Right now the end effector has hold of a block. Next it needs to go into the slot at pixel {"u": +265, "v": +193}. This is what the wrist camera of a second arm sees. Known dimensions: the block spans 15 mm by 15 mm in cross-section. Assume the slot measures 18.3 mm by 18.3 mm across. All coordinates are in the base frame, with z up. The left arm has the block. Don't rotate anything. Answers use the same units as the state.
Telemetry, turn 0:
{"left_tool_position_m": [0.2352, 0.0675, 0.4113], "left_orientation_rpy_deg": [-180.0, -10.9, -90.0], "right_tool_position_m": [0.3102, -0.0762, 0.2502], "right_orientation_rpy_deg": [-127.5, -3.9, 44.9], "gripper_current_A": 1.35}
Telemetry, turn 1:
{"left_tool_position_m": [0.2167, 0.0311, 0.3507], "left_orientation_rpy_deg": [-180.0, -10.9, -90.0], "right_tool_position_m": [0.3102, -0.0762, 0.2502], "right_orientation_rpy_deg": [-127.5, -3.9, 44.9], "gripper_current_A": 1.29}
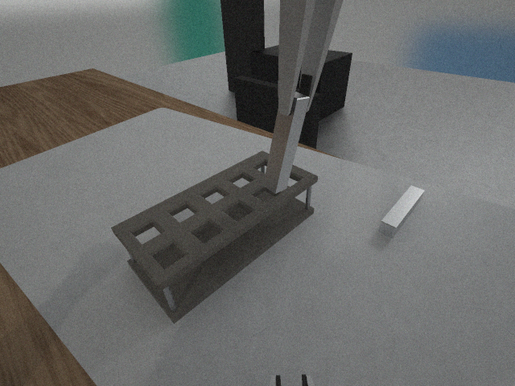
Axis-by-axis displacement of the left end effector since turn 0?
[-0.0185, -0.0364, -0.0606]
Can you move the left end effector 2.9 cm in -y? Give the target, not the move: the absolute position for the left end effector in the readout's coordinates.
[0.2167, 0.0021, 0.3507]
